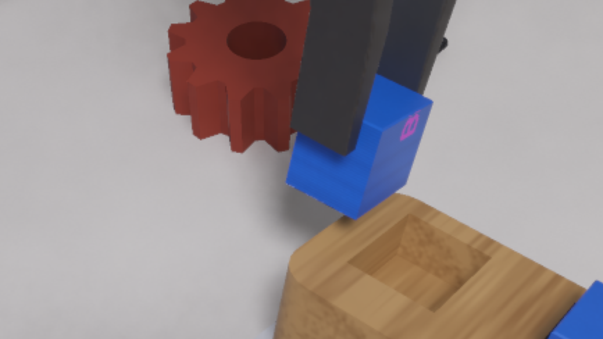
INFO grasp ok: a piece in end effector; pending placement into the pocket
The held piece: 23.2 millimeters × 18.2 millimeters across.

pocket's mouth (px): (421, 259)
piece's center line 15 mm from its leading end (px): (364, 124)
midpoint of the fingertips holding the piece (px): (357, 114)
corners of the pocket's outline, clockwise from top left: (346, 262), (409, 213), (492, 257), (434, 312)
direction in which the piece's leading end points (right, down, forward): [-0.21, 0.74, 0.64]
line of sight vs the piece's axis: 62 deg
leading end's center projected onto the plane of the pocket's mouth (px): (340, 211)

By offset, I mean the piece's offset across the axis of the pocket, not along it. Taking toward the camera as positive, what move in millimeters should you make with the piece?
10 mm

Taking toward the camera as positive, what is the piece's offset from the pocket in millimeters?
-10 mm

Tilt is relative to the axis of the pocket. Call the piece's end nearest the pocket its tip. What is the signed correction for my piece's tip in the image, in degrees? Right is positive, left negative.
2°

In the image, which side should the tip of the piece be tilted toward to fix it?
Right

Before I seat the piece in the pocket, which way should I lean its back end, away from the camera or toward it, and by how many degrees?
Toward the camera, by 4 degrees.

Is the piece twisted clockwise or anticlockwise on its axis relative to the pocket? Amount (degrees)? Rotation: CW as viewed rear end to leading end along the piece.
anticlockwise, 2 deg
